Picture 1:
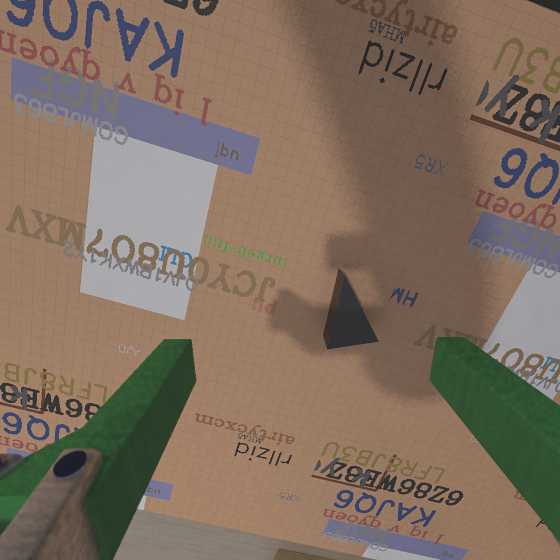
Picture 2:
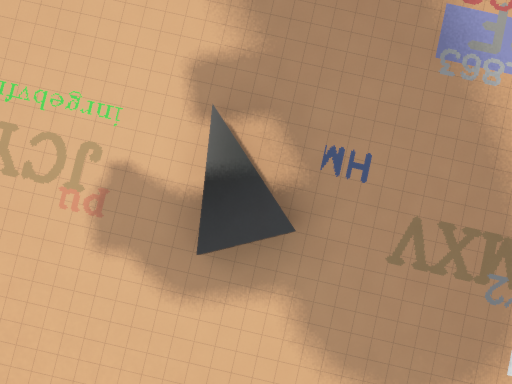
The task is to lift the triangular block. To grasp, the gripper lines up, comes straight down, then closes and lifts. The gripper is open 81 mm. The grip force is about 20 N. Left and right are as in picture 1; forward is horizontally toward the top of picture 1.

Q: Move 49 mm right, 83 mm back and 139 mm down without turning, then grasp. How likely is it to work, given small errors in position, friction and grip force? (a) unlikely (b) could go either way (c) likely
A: a

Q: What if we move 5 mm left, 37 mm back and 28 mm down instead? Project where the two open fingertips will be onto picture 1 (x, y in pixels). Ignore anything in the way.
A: [207, 395] and [377, 394]

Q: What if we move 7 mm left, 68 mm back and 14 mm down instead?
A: [202, 471] and [378, 470]

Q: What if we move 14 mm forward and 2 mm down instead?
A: [192, 322] and [436, 320]

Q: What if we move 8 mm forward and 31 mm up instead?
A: [149, 409] and [509, 407]

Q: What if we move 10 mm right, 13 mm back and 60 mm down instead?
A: [246, 320] and [390, 319]

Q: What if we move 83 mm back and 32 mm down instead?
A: [226, 460] and [376, 459]

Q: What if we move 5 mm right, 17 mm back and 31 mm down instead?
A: [229, 356] and [403, 355]
